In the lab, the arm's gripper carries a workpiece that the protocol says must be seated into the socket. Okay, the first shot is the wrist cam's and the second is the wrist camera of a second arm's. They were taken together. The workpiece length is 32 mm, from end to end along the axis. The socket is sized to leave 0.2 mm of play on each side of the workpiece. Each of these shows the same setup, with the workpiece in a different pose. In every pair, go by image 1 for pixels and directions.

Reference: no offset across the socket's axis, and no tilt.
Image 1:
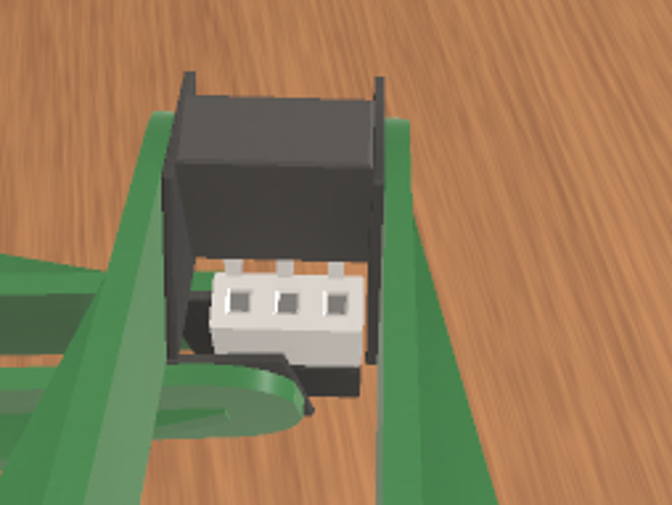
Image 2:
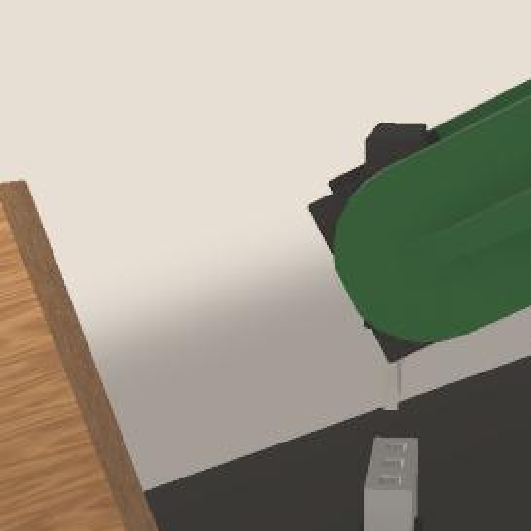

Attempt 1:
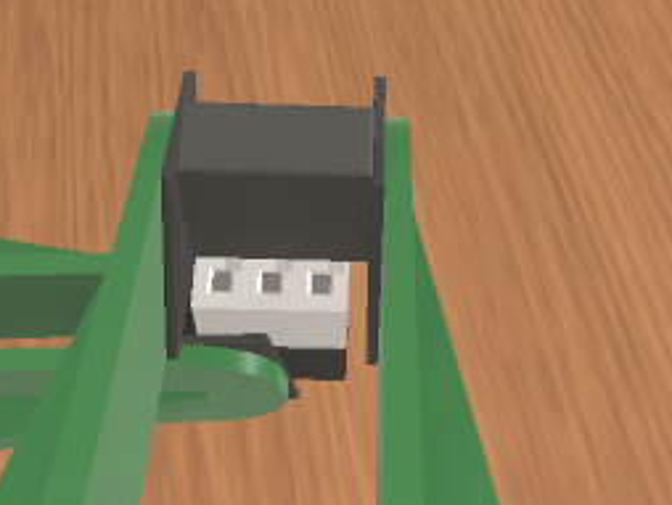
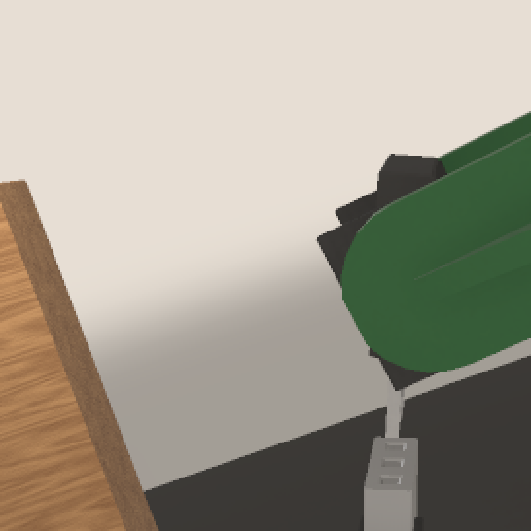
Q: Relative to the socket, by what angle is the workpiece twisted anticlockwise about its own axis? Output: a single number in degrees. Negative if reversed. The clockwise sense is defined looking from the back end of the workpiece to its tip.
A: 0
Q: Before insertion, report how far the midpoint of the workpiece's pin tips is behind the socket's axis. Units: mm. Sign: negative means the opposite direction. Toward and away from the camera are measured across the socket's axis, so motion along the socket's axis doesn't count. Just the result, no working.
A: -0.3
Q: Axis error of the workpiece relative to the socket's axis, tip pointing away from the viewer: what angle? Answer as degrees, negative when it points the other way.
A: 2
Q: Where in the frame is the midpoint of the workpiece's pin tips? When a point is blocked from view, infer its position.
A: [285, 264]
